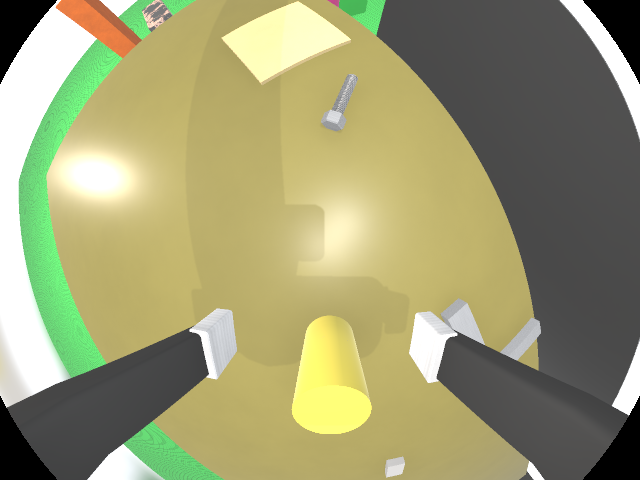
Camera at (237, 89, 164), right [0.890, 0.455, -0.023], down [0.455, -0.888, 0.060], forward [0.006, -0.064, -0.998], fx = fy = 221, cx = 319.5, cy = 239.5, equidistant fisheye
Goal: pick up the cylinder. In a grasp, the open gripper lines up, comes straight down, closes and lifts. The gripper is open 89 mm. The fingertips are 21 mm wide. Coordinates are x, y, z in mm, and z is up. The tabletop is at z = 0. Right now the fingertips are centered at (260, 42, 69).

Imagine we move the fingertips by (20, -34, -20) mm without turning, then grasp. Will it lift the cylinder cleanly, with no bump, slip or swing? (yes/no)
yes

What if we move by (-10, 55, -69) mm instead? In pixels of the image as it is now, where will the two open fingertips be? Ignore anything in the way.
(286, 224) and (402, 226)

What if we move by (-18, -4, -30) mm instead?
(226, 302) and (367, 307)

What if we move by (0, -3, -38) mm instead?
(254, 310) and (388, 312)
